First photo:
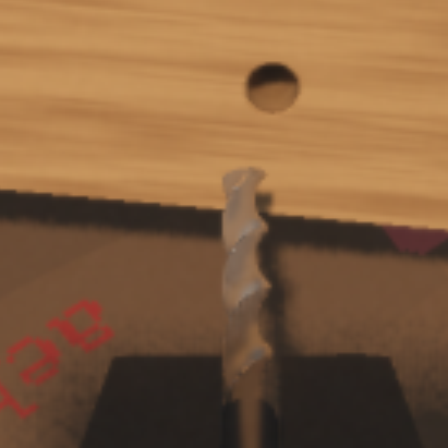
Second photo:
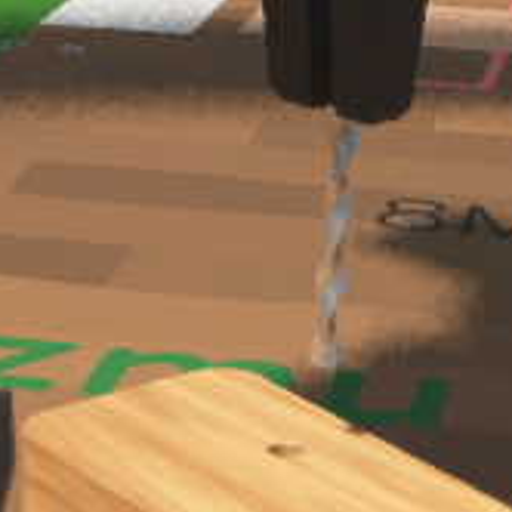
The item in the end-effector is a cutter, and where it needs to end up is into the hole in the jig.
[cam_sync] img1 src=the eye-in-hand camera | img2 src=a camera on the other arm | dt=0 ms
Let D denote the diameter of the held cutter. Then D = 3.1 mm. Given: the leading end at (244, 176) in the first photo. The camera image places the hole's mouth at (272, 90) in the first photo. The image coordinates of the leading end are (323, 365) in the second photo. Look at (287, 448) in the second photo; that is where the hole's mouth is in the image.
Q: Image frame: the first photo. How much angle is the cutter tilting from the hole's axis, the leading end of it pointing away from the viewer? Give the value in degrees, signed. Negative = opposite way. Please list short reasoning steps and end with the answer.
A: Leading end at (244, 176)
30 mm back along its center line: (249, 420)
If it were straight, that would be at (243, 384)
The difference has a component of 37.0 px away from the viewer
At about 15.92 px/mm, that's 37.0 / 15.92 = 2.3 mm
Its tail end leans asin(2.3 / 30) = 4° that way, so its leading end points toward the viewer
Answer: -4

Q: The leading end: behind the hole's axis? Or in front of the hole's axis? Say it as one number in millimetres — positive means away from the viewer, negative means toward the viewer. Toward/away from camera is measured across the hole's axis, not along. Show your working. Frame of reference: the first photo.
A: The first photo: leading end at (244, 176), hole at (272, 90)
The second photo: leading end at (323, 365), hole at (287, 448)
Let g be the gap along the axis, d the offset away from the first photo's camera, and s the offset to the right in the first photo
s ≈ -2.1 mm
In the first photo it looks 5.9 mm out along the axis: 0.34 g + 0.94 d + 0.02 s = 5.9
In the second photo it looks 8.9 mm out along the axis: 0.91 g + 0.3 d + 0.29 s = 8.9
Solving: g = 9.5 mm, d = 2.9 mm
Answer: +2.9
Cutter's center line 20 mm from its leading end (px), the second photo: (339, 181)
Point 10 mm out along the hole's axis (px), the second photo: (289, 361)
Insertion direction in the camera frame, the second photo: [-0.04, 0.95, 0.31]
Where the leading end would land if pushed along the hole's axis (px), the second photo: (319, 447)
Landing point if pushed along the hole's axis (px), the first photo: (244, 127)
